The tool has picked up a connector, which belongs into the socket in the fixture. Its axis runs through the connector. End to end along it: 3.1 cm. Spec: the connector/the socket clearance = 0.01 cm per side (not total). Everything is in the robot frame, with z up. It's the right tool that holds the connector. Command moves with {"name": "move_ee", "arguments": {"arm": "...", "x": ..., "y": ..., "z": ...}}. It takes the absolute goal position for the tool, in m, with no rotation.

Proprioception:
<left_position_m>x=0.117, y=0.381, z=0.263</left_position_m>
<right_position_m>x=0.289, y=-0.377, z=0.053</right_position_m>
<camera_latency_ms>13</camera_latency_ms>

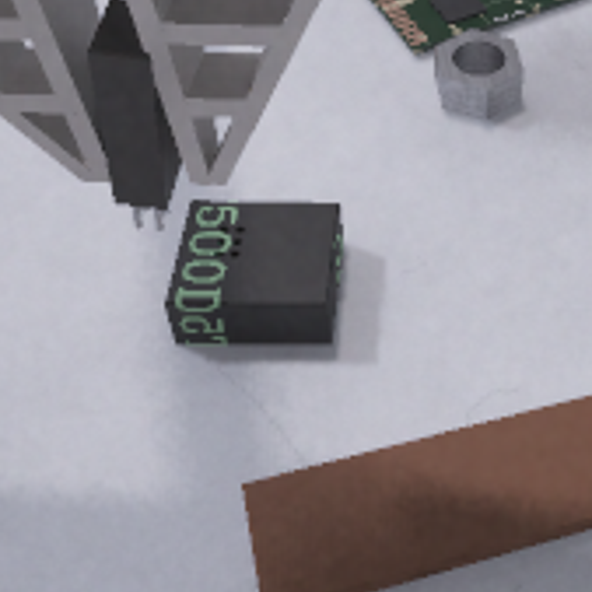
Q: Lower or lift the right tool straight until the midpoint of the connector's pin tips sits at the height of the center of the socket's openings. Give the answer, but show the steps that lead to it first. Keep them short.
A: Now at x=0.289, y=-0.377, z=0.053
Move by x=0.000, y=0.000, z=-0.034
x: 0.289 + 0.000 = 0.289
y: -0.377 + 0.000 = -0.377
z: 0.053 - 0.034 = 0.019
Answer: {"name": "move_ee", "arguments": {"arm": "right", "x": 0.289, "y": -0.377, "z": 0.019}}
